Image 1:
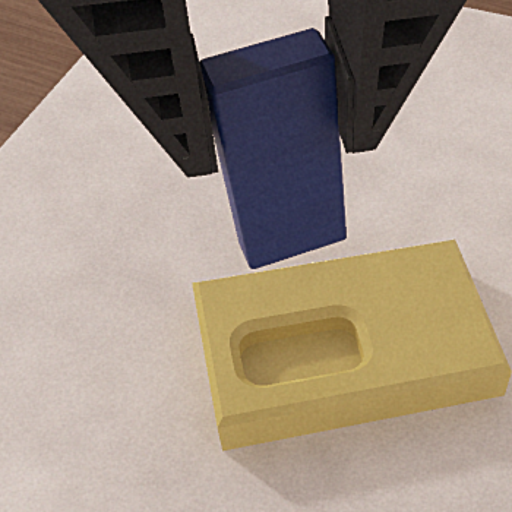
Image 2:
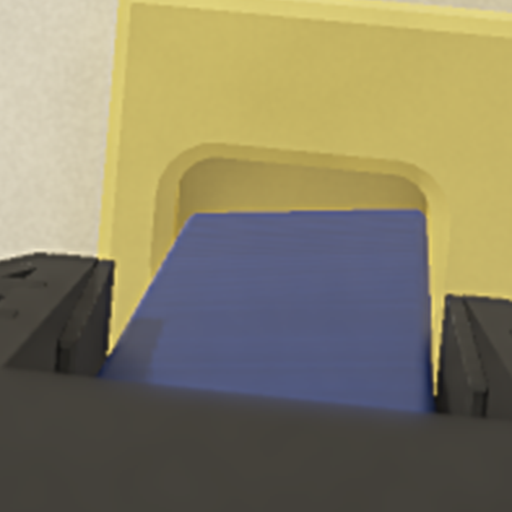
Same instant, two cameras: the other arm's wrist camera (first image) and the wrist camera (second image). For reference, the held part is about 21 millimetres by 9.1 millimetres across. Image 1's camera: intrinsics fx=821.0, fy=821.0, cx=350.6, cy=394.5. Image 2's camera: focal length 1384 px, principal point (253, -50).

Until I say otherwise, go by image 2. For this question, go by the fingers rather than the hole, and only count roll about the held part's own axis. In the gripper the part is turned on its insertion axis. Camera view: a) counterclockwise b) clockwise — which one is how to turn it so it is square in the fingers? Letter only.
b

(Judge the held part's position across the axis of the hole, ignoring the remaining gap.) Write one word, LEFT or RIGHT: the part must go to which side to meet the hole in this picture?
LEFT

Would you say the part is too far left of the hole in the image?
No

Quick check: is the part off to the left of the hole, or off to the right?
It's off to the right.

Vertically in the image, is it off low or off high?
High

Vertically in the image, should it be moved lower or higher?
Lower

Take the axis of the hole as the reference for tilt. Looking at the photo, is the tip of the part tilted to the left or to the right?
To the right.

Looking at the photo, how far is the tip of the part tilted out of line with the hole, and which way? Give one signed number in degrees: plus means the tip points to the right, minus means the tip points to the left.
4°

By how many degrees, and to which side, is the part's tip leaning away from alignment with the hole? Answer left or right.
4 degrees, right

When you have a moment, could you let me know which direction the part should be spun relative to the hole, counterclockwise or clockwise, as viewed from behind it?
Clockwise

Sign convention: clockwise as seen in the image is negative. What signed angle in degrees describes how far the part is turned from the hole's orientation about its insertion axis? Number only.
8
